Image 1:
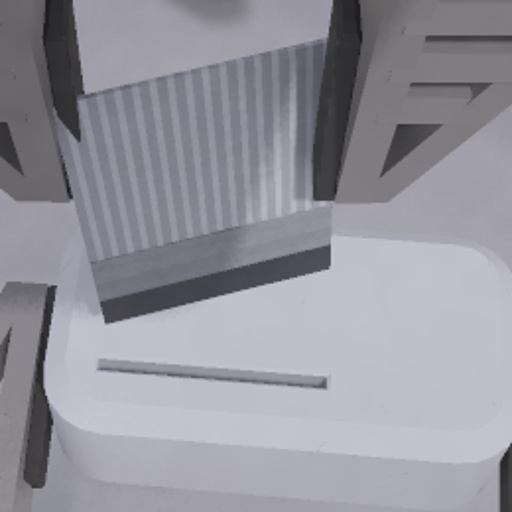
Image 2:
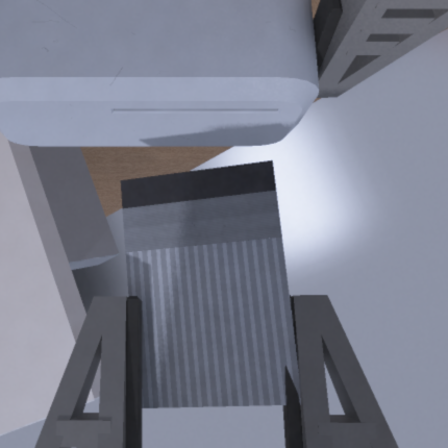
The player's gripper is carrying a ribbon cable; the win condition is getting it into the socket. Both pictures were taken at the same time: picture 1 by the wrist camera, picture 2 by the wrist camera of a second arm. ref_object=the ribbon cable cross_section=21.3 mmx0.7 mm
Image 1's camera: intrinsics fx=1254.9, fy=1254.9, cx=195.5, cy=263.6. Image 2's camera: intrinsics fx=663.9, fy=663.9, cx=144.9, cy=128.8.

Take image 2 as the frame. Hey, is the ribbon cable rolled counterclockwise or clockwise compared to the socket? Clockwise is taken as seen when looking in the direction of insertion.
counterclockwise
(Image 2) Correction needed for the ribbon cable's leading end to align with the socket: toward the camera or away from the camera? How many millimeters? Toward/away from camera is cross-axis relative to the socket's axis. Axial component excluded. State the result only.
toward, 5 mm
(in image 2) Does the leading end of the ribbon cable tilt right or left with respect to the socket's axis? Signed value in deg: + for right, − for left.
-4.0
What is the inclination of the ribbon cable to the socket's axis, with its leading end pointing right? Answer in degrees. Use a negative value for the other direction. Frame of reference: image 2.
-4.0
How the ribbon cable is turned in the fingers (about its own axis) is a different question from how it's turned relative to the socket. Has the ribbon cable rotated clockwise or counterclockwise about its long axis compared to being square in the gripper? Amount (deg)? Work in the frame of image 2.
counterclockwise, 14.4 deg
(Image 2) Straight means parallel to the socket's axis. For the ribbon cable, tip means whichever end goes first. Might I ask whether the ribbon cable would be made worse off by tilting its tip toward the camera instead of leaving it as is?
Yes
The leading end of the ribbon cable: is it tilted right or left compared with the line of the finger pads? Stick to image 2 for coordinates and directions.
left
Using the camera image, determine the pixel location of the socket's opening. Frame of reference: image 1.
[211, 372]
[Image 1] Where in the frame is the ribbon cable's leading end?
[217, 293]
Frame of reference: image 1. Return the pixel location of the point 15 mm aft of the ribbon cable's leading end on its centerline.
[207, 195]
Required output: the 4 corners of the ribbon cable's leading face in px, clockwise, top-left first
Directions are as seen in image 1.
[106, 318], [325, 263], [328, 269], [107, 324]
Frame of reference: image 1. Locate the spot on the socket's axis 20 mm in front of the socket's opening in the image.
[214, 270]
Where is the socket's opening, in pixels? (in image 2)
[196, 111]
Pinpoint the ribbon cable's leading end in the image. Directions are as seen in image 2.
[194, 170]
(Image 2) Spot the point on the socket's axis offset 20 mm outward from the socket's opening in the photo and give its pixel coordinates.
[199, 264]
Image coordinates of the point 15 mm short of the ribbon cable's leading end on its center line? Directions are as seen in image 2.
[204, 283]
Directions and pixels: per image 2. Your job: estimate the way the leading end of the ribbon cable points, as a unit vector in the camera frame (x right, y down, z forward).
[-0.08, -0.97, 0.24]
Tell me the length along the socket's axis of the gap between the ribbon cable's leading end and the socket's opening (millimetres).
7 mm
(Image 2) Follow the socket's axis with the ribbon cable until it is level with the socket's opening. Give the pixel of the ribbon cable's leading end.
[193, 123]
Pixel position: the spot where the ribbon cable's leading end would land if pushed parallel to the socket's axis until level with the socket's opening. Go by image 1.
[216, 326]
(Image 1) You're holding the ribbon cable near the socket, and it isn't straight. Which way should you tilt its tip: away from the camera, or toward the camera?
away
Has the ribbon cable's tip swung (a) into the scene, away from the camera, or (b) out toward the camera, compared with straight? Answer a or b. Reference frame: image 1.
b
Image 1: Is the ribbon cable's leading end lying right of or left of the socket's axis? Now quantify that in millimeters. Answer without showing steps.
0 mm
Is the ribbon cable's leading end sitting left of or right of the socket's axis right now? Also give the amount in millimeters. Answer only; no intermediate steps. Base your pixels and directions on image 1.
0 mm
